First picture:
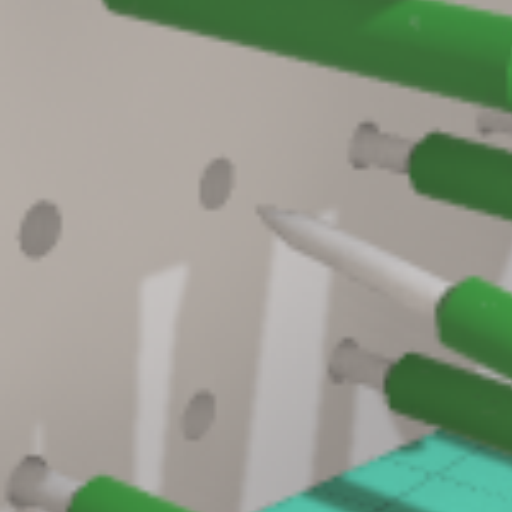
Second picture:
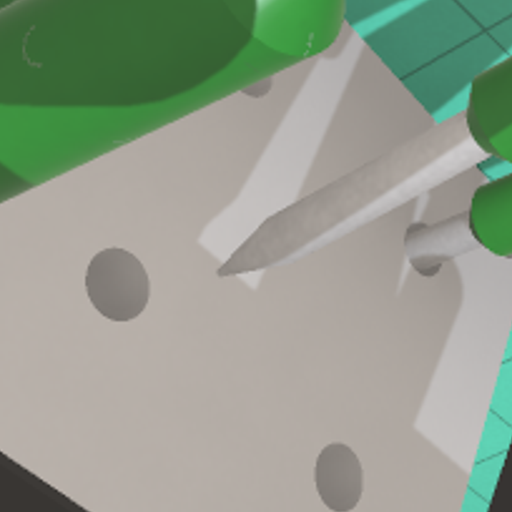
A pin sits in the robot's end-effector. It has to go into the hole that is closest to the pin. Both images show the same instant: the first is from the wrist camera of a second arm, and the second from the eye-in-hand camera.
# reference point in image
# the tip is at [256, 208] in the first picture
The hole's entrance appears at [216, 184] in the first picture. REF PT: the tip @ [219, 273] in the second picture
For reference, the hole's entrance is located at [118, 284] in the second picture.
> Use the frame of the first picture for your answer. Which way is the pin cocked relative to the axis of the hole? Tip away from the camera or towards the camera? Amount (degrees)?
3.5° towards
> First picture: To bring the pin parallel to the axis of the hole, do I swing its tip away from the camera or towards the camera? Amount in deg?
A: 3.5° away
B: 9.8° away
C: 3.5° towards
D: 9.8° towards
A
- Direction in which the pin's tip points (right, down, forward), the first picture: [-0.76, -0.40, 0.52]
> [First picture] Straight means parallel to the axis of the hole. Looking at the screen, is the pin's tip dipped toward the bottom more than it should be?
No
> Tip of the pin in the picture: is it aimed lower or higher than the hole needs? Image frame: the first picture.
higher
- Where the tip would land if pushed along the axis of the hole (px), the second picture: [146, 304]
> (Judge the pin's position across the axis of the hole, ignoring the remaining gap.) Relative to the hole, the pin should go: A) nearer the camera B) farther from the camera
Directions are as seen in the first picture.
B
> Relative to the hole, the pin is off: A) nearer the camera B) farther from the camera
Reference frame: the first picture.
A
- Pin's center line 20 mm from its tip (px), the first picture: [392, 277]
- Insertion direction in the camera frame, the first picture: [-0.77, -0.25, 0.58]
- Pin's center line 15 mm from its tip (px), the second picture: [360, 196]
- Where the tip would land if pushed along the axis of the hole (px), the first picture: [199, 191]
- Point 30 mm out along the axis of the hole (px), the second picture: [388, 167]
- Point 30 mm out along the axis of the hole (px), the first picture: [422, 246]
